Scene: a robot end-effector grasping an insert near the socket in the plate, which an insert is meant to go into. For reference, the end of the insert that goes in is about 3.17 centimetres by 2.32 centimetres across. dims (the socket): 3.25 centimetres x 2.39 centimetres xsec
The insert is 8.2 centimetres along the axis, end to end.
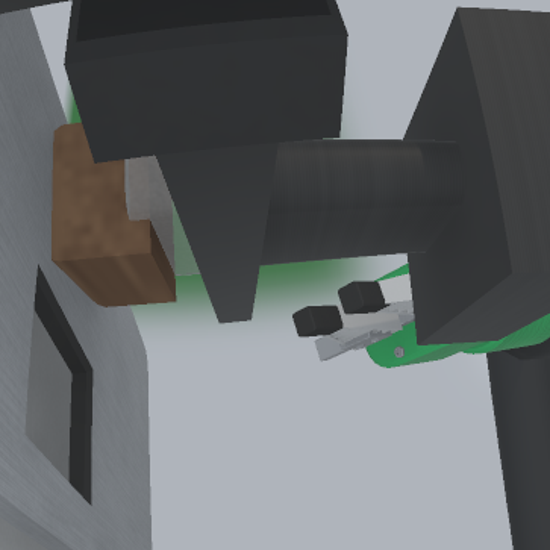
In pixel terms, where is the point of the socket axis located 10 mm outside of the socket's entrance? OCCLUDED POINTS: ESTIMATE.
(128, 390)

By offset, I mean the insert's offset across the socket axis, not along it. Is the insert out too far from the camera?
Yes

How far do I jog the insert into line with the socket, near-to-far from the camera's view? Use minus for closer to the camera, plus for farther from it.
-16.8 mm

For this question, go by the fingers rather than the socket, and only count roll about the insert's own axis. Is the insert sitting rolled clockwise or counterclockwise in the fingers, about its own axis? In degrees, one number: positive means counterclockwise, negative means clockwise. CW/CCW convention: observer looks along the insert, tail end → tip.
18

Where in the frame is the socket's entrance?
(65, 395)

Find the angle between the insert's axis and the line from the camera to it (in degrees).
76

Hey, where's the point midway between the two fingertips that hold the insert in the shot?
(227, 248)

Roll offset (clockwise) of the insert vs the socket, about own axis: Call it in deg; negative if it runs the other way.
-18

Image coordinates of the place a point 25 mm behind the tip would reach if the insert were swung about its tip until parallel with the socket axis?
(217, 209)

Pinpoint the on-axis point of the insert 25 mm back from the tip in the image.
(217, 212)

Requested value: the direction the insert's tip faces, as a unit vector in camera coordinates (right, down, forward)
[-1.00, 0.06, 0.06]

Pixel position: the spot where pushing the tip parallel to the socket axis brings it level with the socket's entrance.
(73, 225)

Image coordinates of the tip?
(76, 224)

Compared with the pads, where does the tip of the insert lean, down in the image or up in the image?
Up

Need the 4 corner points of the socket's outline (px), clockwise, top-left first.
(39, 272), (91, 372), (89, 499), (27, 429)

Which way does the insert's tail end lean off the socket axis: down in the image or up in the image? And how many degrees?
1° down

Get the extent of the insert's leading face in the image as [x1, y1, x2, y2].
[51, 131, 96, 304]
